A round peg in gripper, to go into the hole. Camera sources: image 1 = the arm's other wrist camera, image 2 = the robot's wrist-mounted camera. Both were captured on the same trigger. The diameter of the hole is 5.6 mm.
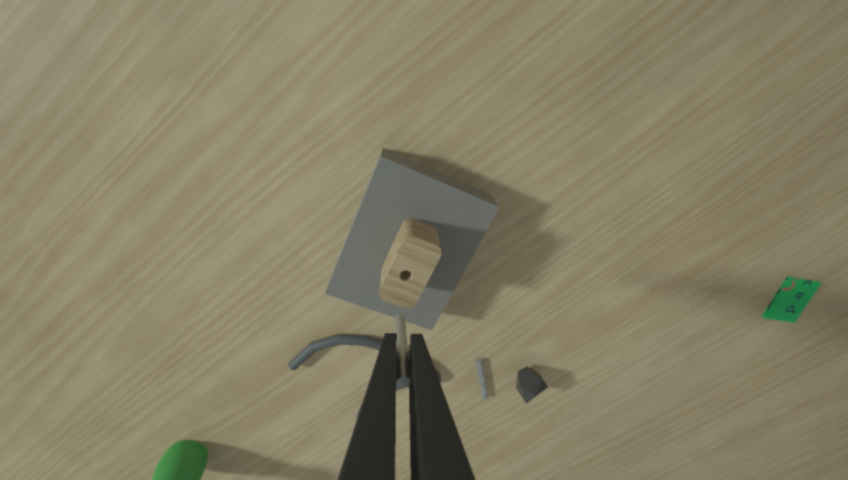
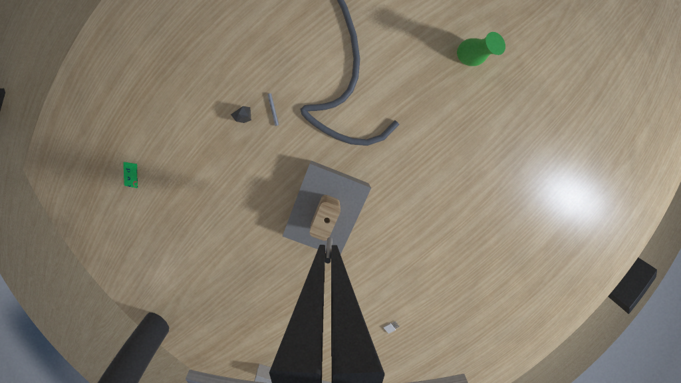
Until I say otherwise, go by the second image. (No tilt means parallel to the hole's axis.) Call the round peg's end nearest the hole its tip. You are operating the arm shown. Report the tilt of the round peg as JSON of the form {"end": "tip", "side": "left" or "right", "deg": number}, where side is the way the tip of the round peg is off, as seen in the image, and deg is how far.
{"end": "tip", "side": "right", "deg": 2.5}

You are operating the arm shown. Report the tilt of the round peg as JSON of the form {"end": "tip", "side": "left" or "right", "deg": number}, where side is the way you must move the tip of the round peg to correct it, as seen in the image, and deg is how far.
{"end": "tip", "side": "left", "deg": 2.5}

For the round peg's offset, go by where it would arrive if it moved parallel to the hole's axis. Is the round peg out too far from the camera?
Yes

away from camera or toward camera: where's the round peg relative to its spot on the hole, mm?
away from camera, 1.5 mm

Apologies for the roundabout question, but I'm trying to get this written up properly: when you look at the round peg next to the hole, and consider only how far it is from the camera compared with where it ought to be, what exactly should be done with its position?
Move it closer to the camera

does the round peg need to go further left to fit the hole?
yes

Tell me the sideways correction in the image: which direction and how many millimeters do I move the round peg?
Left, 3.0 mm

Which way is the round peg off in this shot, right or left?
It's off to the right.
